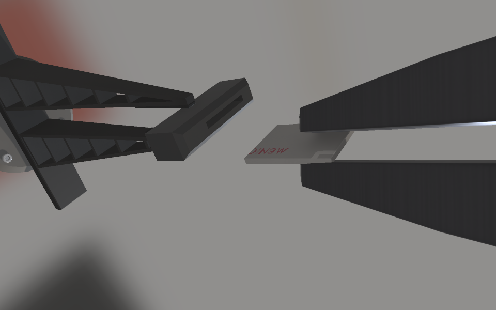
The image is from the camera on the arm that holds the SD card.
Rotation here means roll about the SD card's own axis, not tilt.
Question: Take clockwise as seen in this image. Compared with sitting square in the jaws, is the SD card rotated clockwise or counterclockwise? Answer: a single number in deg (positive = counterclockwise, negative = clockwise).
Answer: 30
